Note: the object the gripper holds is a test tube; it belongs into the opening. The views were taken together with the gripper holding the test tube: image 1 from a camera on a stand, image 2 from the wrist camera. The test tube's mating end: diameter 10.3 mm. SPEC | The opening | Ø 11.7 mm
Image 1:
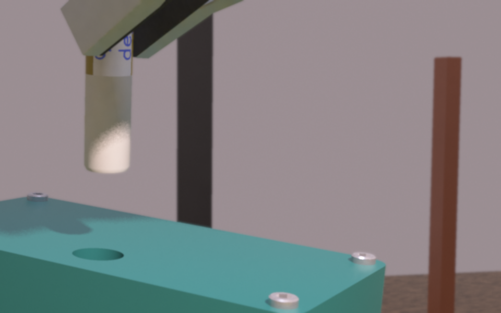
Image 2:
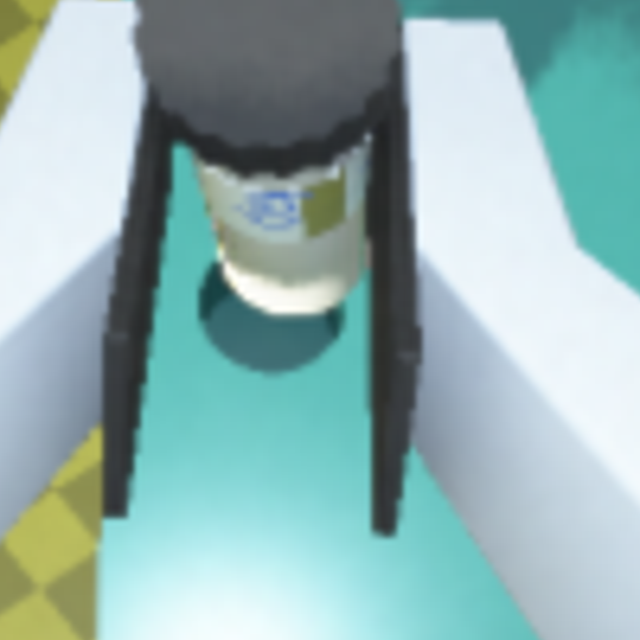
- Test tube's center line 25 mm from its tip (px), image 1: (109, 58)
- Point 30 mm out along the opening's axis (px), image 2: (283, 208)
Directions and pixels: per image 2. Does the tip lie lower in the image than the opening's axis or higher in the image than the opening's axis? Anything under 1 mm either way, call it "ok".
ok
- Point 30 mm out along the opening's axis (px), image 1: (106, 123)
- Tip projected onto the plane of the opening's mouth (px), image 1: (101, 253)
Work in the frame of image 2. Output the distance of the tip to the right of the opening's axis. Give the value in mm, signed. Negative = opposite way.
1.2
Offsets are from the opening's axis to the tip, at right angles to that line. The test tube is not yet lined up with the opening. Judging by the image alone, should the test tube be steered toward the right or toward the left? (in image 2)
Toward the left
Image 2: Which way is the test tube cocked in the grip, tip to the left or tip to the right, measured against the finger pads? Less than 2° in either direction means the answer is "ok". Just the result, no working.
Right
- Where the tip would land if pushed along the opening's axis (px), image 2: (287, 304)
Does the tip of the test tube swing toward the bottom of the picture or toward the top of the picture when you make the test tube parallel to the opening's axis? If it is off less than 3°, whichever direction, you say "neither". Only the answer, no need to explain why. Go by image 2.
neither
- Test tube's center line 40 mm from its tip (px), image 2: (270, 51)
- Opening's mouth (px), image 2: (272, 303)
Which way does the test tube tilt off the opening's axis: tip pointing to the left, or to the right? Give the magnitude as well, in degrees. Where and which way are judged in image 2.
Right, 4°
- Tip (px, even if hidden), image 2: (296, 247)
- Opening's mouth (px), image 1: (98, 254)
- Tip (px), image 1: (107, 169)
